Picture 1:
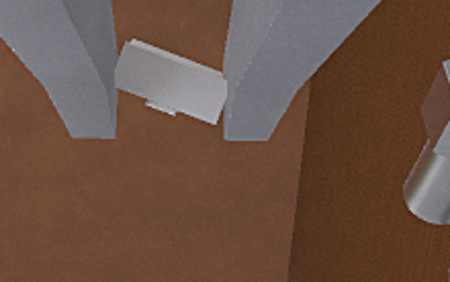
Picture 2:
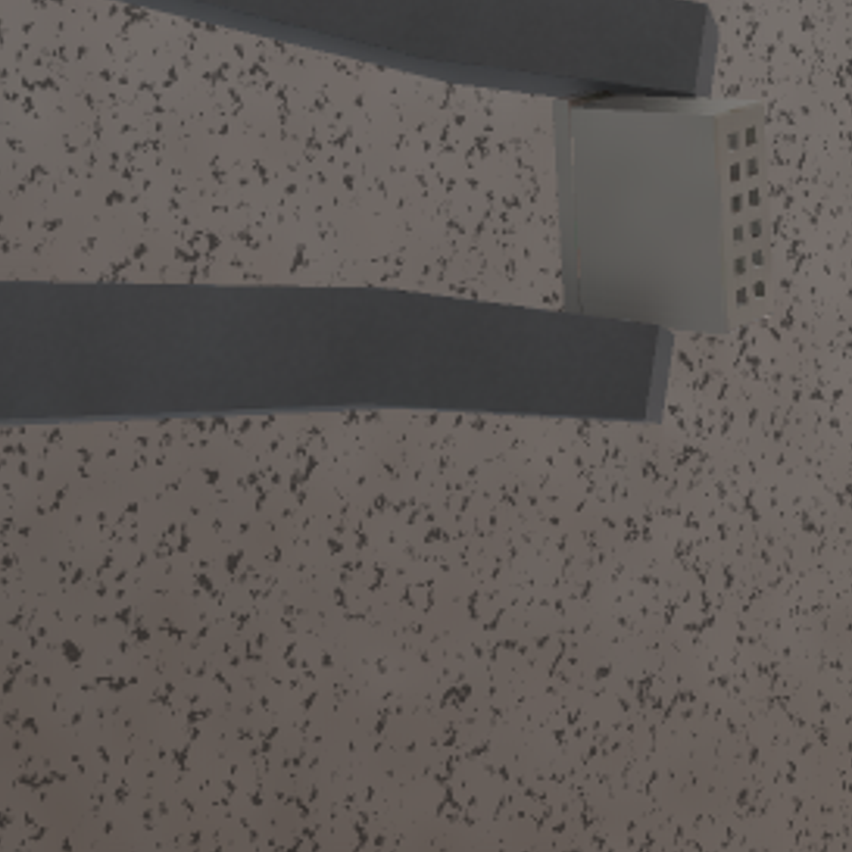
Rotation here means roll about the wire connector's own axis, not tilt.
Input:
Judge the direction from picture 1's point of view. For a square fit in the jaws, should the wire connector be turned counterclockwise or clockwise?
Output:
Counterclockwise
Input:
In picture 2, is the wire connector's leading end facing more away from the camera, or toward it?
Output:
Toward
